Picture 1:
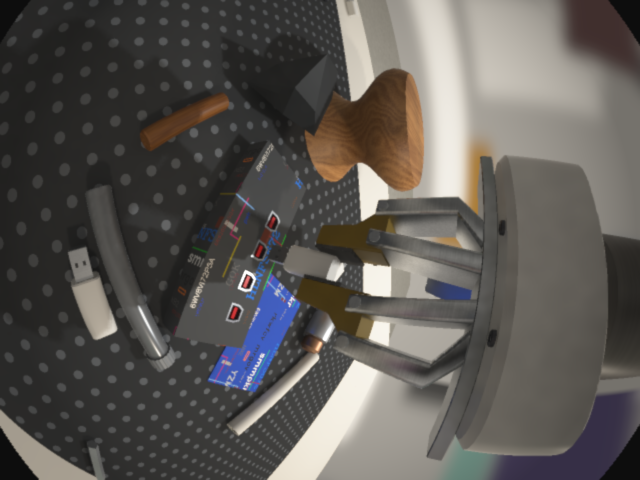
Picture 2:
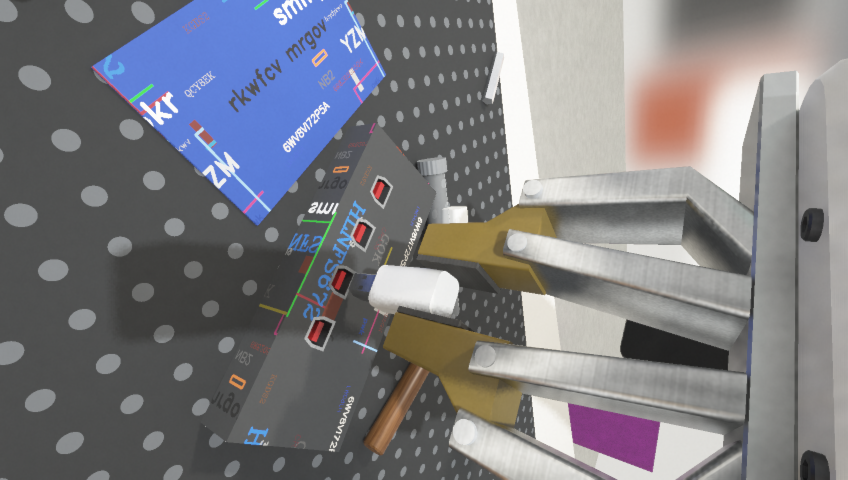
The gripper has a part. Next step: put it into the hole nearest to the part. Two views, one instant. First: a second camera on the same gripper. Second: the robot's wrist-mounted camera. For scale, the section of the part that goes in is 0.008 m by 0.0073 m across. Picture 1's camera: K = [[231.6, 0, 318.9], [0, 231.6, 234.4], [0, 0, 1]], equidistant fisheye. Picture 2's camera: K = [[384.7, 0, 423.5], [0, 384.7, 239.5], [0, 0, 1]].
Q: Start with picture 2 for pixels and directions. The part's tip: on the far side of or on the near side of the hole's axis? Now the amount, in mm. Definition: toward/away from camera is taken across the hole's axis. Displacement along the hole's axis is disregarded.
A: 1 mm to the near side
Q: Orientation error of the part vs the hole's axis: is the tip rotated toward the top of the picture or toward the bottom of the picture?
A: Down
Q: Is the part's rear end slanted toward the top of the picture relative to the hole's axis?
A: Yes
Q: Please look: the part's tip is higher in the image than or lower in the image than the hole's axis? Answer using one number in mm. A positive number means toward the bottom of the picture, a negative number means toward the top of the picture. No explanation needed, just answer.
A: 0
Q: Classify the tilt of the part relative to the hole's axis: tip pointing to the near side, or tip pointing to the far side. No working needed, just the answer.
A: Far side
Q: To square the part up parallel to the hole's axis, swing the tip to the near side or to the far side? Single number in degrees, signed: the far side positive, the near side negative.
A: -5
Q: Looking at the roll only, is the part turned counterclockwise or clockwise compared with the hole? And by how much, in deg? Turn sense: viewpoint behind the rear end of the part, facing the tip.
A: 0°
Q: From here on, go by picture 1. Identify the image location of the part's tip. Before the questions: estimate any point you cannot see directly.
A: [273, 253]
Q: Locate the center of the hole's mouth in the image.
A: [260, 251]
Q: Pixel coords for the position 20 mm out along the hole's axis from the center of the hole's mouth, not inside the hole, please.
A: [287, 258]
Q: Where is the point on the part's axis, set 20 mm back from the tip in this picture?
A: [304, 262]
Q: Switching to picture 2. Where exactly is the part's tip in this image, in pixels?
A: [358, 285]
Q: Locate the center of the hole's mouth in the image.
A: [342, 280]
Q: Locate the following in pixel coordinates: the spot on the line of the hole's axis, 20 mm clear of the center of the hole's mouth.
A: [385, 289]
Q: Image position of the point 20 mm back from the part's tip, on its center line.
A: [402, 291]
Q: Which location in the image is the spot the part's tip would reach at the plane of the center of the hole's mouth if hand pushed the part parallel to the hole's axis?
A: [340, 281]
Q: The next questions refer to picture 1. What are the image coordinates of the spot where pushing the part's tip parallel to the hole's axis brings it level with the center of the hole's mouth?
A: [261, 251]
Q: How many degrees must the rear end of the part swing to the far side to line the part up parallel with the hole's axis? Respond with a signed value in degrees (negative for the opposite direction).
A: -5
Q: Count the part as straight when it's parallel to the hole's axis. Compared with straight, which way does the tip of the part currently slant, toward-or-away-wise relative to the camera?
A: Toward the camera
